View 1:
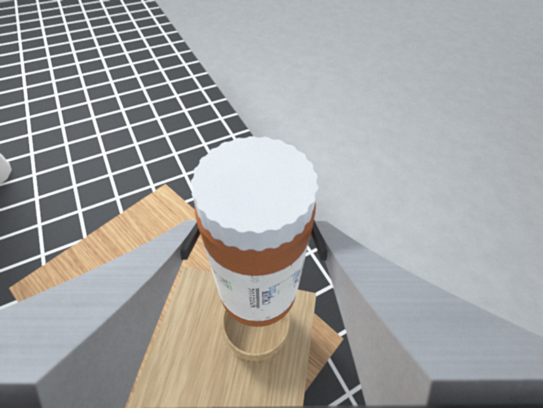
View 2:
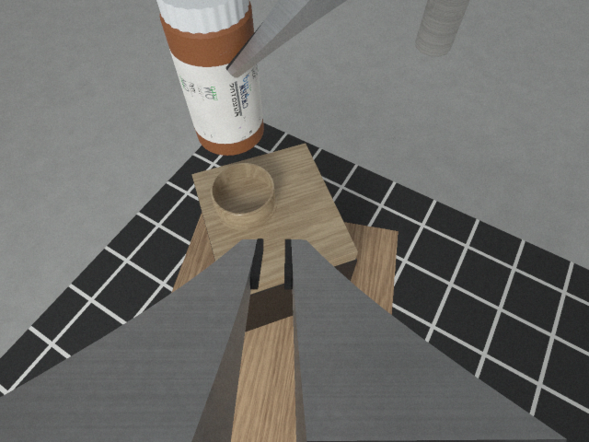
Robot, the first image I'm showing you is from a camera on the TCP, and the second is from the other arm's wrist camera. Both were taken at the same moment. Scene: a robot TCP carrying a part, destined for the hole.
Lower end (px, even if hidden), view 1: (258, 288)
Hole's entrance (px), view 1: (256, 318)
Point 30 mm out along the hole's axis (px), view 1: (255, 305)
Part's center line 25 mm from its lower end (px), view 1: (257, 271)
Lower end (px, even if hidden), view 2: (231, 131)
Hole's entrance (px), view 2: (242, 187)
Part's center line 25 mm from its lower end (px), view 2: (225, 105)
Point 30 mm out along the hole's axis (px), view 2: (237, 165)
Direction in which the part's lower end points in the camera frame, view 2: [0.00, 0.51, 0.86]
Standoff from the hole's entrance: 66.1 mm
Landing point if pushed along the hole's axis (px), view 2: (242, 185)
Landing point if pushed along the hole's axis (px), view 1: (259, 319)
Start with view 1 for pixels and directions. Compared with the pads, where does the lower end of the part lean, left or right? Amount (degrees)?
0 degrees
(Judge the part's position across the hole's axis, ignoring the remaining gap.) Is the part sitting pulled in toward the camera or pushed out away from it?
Pulled in toward the camera, 1.3 mm.
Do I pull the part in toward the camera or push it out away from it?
Push it out away from the camera, 1.3 mm.
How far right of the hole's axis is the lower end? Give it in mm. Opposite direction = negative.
2.5
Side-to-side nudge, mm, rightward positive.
-2.5 mm
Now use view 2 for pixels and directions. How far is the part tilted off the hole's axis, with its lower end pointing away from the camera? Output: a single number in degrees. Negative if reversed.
0
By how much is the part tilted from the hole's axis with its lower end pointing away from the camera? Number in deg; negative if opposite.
0
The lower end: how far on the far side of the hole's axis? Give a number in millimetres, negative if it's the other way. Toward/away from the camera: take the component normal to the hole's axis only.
2.8
